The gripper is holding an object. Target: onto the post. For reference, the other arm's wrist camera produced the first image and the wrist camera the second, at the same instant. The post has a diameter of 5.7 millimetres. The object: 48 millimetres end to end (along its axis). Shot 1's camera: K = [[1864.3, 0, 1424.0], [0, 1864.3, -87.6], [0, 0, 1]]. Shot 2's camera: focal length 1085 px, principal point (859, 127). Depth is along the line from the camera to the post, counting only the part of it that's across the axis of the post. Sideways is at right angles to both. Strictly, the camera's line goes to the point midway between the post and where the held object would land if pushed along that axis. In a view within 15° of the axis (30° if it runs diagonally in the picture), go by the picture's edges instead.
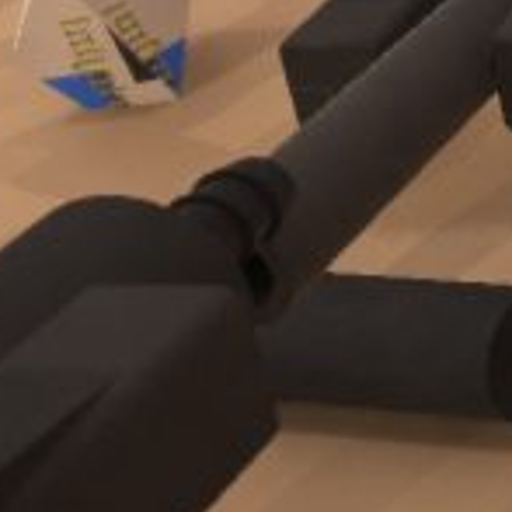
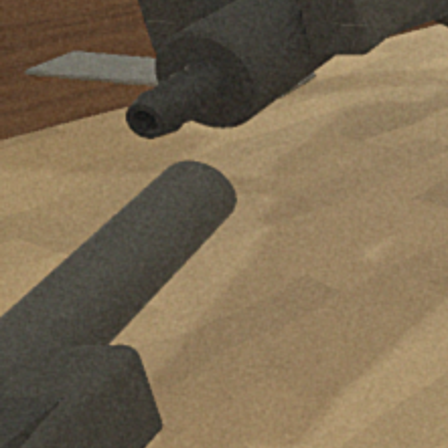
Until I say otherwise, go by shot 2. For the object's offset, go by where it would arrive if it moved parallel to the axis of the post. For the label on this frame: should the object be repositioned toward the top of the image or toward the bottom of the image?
Top
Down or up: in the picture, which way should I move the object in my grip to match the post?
up
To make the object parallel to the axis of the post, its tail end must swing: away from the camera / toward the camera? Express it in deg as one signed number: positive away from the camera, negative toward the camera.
2
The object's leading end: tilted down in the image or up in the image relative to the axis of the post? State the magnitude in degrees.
up, 4°
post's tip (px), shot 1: (261, 186)
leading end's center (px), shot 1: (226, 278)
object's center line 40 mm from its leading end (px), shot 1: (472, 45)
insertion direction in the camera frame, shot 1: [0.00, 0.37, -0.93]
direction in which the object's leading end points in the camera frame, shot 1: [0.06, 0.33, -0.94]
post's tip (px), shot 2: (144, 121)
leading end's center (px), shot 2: (199, 191)
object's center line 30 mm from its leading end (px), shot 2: (31, 355)
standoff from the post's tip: 1.7 mm
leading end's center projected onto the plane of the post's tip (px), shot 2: (208, 184)
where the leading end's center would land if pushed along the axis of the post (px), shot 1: (210, 293)
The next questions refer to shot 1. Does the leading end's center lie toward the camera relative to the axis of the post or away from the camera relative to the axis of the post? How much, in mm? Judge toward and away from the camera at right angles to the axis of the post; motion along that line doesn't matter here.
away, 9.3 mm
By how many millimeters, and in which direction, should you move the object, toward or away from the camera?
9.3 mm toward the camera
